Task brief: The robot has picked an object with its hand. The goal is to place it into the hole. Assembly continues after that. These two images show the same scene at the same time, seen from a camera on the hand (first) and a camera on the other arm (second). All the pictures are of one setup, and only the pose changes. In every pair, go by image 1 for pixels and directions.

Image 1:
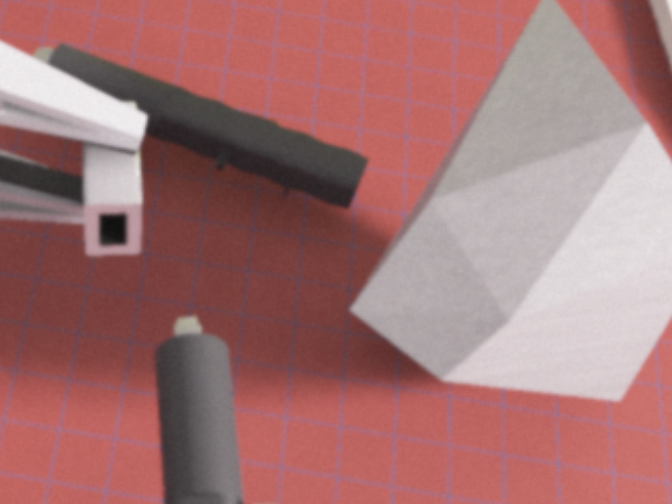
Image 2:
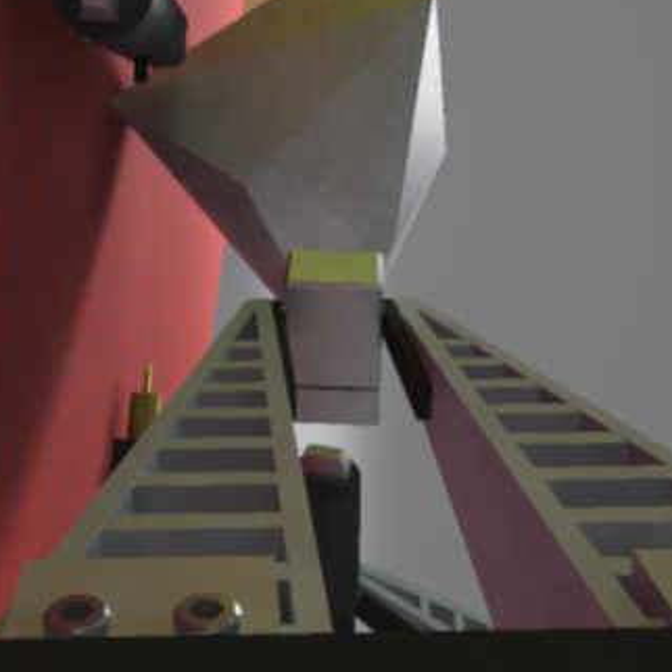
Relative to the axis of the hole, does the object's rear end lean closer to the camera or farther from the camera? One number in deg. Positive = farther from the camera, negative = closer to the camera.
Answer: 0
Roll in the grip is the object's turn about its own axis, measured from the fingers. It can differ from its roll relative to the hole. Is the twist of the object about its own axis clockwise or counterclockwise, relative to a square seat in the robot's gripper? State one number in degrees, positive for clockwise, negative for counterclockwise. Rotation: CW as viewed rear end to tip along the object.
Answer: -11
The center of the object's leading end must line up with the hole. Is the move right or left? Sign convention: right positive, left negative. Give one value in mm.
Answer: -11.7
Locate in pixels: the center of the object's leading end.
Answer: (188, 327)
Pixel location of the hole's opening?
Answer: (113, 229)
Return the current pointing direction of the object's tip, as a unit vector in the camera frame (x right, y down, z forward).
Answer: [-0.04, -0.85, 0.52]

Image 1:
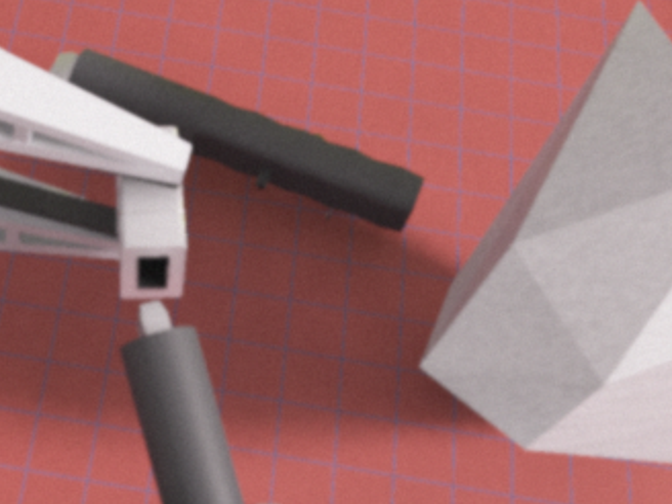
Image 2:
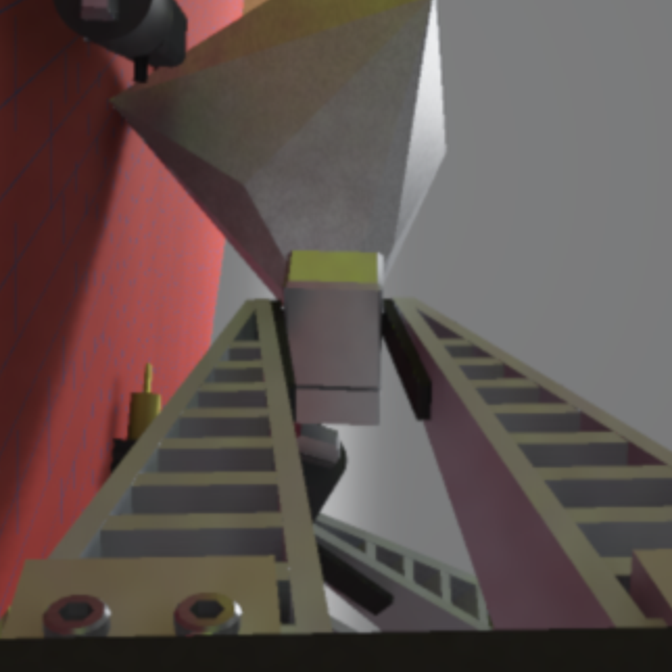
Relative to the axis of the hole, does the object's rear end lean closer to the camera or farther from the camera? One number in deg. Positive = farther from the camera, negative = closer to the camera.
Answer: 20
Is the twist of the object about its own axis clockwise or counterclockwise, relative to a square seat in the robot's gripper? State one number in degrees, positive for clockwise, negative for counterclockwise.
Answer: 2
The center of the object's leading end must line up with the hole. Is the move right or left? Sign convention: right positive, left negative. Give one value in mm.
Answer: 1.0
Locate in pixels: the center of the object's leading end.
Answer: (148, 307)
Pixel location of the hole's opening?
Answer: (152, 273)
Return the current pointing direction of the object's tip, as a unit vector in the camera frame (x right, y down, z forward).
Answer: [-0.26, -0.95, 0.17]

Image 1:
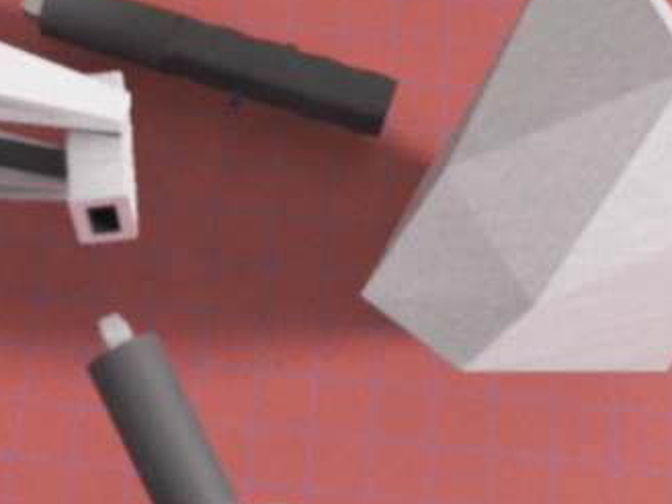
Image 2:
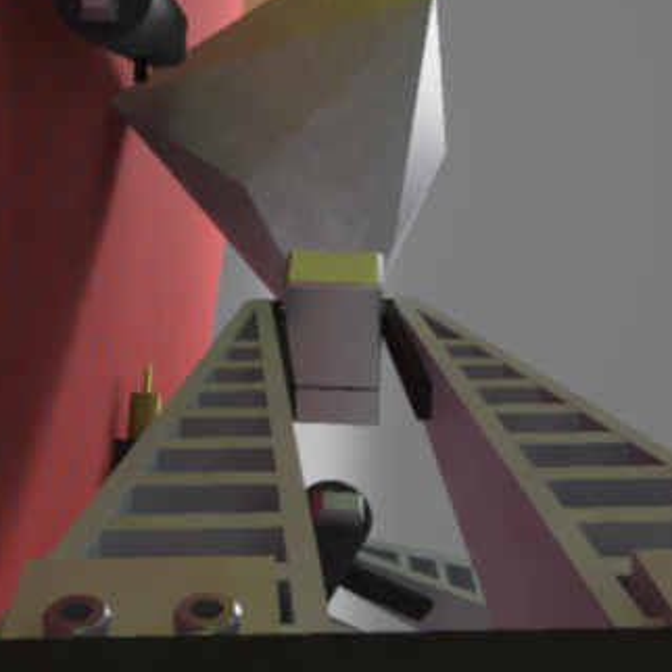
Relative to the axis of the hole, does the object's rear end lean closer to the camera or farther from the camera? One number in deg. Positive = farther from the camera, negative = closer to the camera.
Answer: 11
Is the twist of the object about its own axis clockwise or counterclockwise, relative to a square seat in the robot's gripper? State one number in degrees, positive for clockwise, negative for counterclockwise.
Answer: 2
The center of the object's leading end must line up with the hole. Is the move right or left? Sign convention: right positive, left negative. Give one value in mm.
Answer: 0.4
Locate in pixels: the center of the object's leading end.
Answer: (106, 322)
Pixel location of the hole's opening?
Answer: (103, 220)
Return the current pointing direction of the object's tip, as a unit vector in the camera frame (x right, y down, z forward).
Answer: [-0.43, -0.88, 0.18]

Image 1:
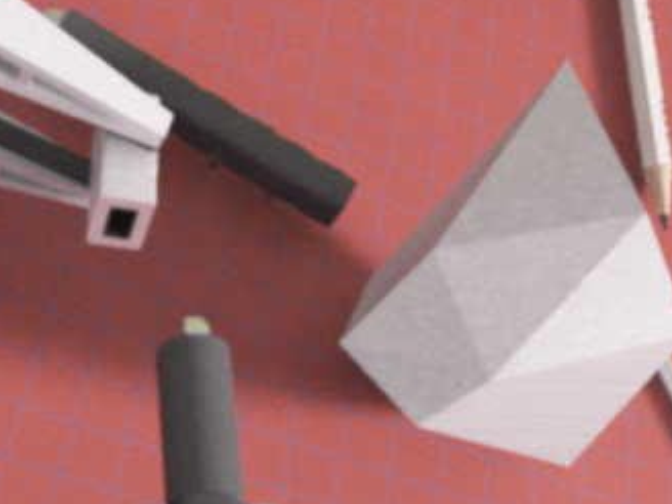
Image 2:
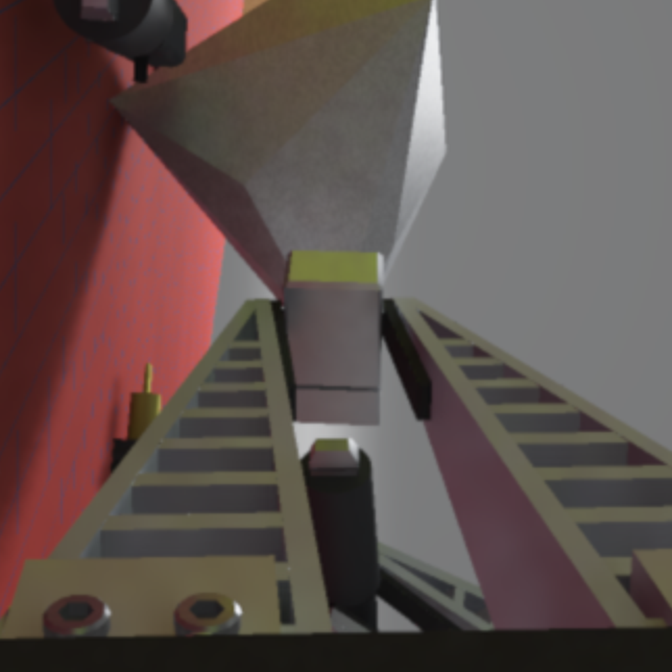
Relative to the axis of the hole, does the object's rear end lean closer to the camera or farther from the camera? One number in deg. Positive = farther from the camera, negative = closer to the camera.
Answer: -3
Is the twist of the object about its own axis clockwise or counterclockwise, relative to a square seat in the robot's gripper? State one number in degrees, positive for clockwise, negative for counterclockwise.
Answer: 10
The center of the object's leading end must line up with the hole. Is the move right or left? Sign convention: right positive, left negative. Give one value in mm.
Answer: -12.2
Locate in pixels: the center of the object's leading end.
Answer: (189, 327)
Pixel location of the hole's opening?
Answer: (120, 223)
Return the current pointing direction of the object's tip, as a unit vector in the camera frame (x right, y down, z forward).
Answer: [-0.04, -0.85, 0.52]
